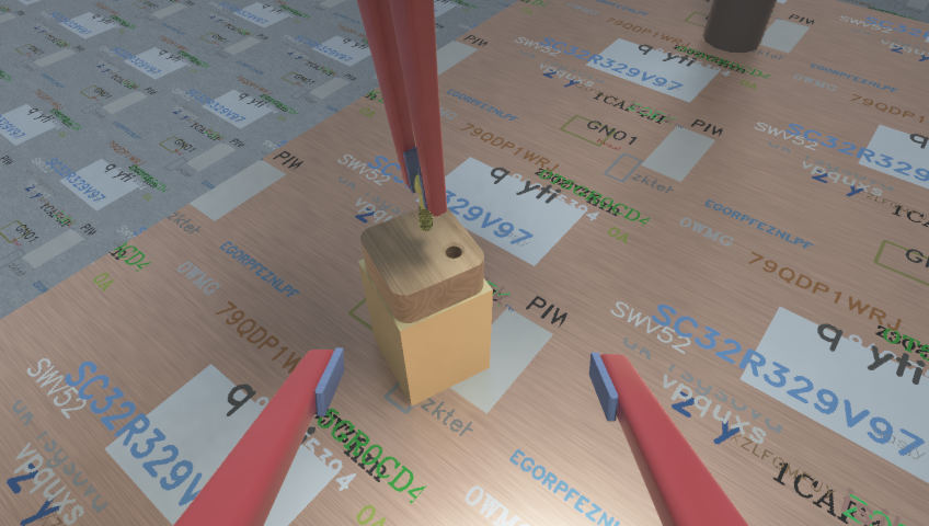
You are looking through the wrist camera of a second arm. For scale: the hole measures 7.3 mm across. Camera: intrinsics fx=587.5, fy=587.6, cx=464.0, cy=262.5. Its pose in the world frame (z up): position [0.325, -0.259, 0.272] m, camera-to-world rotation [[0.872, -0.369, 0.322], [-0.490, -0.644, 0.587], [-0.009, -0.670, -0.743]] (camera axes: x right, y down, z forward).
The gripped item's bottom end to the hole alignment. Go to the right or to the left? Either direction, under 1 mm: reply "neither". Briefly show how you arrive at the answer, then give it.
Tip at (425, 226), hole at (453, 250)
Gap along the axis ≈ 11.4 mm
Pushed straight in, it lands at (427, 244)
Its miss has a component of 26.1 px to the left
Scale that way ≈ 2.28 px/mm
Offset = 26.1 / 2.28 = 11.4 mm
=> Right
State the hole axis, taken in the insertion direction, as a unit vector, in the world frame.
[0.00, 0.00, -1.00]
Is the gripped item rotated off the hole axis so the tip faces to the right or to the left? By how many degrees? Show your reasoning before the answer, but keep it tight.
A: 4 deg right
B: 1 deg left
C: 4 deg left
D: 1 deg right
Tip at (425, 226)
10 mm back along its center line: (426, 211)
If it were straight, that would be at (424, 209)
The difference has a component of 1.7 px to the right
At about 2.42 px/mm, that's 1.7 / 2.42 = 0.7 mm
Its top leans asin(0.7 / 10) = 4° that way, so its tip points to the left
=> C
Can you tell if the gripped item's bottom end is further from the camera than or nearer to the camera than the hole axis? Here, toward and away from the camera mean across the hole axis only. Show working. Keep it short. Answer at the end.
Tip at (425, 226), hole at (453, 250)
Gap along the axis ≈ 11.4 mm
Pushed straight in, it lands at (427, 244)
Its miss has a component of 7.0 px further from the camera
Scale that way ≈ 1.65 px/mm
Offset = 7.0 / 1.65 = 4.2 mm
=> Further
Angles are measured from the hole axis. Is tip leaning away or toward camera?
away
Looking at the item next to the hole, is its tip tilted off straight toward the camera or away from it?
Its tip is tilted off away from the camera.
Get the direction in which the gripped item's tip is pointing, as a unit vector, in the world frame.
[-0.01, 0.15, -0.99]
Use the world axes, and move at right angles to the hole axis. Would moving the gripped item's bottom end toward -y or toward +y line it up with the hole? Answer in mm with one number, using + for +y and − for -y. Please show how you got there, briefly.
Move to the right ≈ 11.5 mm, along [0.90, -0.43, 0.00]
Move further from the camera ≈ -4.2 mm, along [0.43, 0.90, 0.00]
y: 11.5 × -0.43 + -4.2 × 0.9 = -8.7 mm
=> -8.7
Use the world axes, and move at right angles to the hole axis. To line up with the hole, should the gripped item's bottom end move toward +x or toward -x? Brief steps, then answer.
Move to the right ≈ 11.5 mm, along [0.90, -0.43, 0.00]
Move further from the camera ≈ -4.2 mm, along [0.43, 0.90, 0.00]
x: 11.5 × 0.9 + -4.2 × 0.43 = 8.5 mm
=> +x
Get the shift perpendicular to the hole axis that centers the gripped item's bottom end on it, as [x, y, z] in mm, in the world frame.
[8.5, -8.7, 0.0]
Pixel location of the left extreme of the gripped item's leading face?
(418, 226)
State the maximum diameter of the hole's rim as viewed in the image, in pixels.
17
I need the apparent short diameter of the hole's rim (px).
12
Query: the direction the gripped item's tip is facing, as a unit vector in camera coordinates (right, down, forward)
[-0.07, 0.57, 0.82]
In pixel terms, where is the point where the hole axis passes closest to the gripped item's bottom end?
(453, 231)
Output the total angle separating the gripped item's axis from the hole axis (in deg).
8
